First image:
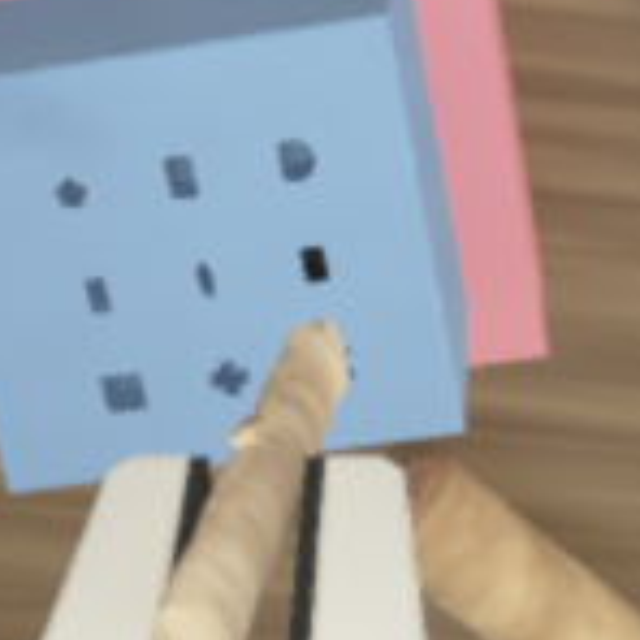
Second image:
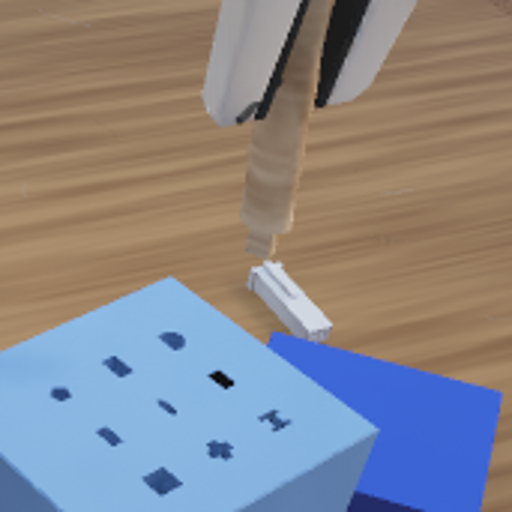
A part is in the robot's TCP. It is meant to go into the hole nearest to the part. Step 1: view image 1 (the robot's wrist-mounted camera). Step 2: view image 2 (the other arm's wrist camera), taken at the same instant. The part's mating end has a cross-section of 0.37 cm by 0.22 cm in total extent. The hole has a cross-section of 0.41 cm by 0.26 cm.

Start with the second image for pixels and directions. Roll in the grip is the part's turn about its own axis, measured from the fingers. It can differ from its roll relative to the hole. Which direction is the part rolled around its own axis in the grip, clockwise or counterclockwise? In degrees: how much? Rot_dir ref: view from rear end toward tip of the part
Unclear from this view: somewhere between 2 degrees counterclockwise and 32 degrees counterclockwise. I'd look again from closer, or from another side.
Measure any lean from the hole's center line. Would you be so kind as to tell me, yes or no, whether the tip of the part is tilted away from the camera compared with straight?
Yes
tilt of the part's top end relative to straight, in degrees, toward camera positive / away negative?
+5°
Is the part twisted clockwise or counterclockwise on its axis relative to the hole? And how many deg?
Hard to tell from this view: probably between 10 degrees clockwise and 20 degrees counterclockwise. A closer look or another angle would help.
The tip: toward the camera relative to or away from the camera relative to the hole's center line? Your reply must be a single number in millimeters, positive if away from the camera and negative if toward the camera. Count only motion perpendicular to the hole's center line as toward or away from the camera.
3.3
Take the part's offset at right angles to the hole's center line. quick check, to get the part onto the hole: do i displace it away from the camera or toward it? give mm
toward the camera, 3.3 mm
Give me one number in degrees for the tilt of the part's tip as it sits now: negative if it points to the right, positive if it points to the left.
-4°
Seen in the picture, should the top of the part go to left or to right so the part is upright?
right
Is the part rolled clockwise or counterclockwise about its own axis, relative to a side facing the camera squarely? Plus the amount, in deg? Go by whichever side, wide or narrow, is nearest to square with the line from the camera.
Unclear from this view: probably between 41 degrees clockwise and 6 degrees counterclockwise. A closer look or another angle would help.
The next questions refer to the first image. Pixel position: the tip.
(327, 335)
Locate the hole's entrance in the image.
(314, 264)
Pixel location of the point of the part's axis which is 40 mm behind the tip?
(217, 587)
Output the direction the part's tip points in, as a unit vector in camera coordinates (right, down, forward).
[0.15, -0.39, 0.91]
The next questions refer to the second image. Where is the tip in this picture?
(260, 252)
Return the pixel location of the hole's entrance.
(221, 379)
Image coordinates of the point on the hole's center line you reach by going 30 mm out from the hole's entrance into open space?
(266, 194)
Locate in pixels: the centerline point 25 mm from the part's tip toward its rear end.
(288, 73)
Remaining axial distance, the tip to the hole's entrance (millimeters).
19.8 mm
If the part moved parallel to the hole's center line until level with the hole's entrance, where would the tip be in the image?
(231, 367)
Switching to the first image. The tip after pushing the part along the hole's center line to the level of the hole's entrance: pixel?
(343, 249)
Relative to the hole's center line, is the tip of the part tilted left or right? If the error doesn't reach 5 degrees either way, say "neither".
Right
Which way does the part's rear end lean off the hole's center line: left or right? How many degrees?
Left, 7 degrees
